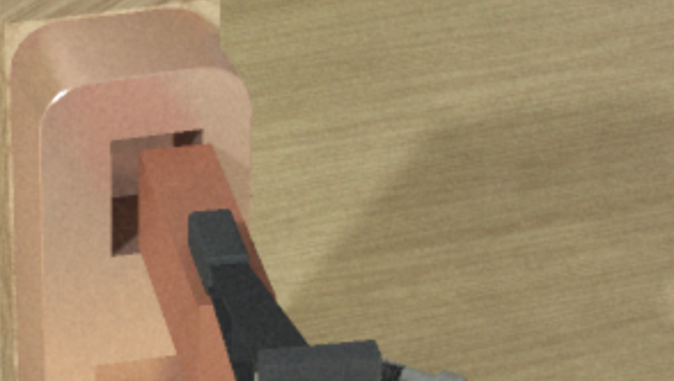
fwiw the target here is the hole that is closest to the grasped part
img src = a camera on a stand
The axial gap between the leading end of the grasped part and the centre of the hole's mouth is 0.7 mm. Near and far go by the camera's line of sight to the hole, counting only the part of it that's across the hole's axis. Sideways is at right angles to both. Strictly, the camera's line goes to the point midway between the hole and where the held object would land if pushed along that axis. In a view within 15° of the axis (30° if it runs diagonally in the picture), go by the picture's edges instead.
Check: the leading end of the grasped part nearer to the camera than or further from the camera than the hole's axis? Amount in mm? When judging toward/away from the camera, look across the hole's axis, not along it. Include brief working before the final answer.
Leading end at (175, 196), hole at (156, 193)
Gap along the axis ≈ 0.7 mm
Pushed straight in, it lands at (174, 194)
Its miss has a component of 8.8 px further from the camera
Scale that way ≈ 3.56 px/mm
Offset = 8.8 / 3.56 = 2.5 mm
=> 2.5 mm further
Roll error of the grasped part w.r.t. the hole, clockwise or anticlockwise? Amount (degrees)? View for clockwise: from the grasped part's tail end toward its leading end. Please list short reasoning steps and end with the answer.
Across its leading end, its midline runs from (138, 199) to (211, 192)
Matched to the hole, that would run from (138, 199) to (211, 192)
So it's rolled about 0°
=> 0°
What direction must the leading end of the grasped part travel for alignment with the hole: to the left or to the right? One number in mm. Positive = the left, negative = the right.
3.4
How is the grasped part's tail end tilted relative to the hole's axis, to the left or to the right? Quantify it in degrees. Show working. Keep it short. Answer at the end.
Leading end at (175, 196)
10 mm back along its center line: (183, 218)
If it were straight, that would be at (186, 218)
The difference has a component of 2.7 px to the left
At about 4.36 px/mm, that's 2.7 / 4.36 = 0.6 mm
Its tail end leans asin(0.6 / 10) = 3° that way, so its leading end points to the right
=> 3° left
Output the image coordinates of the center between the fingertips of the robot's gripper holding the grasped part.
(208, 299)
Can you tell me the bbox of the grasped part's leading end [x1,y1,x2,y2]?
[138, 143, 211, 248]
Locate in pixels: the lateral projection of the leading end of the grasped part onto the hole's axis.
(157, 195)
